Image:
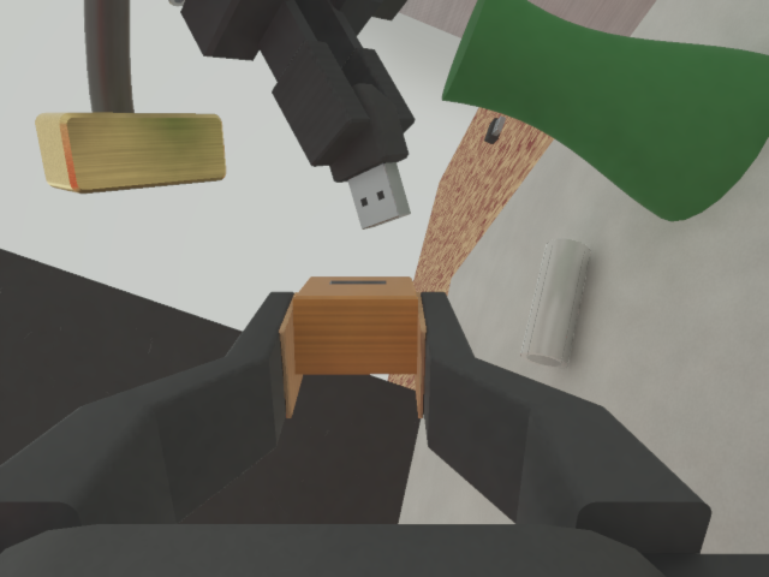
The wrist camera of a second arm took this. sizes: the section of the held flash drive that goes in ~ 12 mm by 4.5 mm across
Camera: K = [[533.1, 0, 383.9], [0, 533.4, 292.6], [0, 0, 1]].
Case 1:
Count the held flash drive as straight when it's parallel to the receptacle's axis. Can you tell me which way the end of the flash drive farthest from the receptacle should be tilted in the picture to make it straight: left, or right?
Right
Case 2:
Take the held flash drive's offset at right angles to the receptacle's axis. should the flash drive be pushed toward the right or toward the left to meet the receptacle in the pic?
toward the left
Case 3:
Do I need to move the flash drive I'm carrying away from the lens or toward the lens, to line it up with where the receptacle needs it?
I need to move it toward the lens.
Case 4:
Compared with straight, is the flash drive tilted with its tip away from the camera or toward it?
It's tilted with its tip toward the camera.
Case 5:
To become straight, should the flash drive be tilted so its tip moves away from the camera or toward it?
It should be tilted so its tip moves away from the camera.
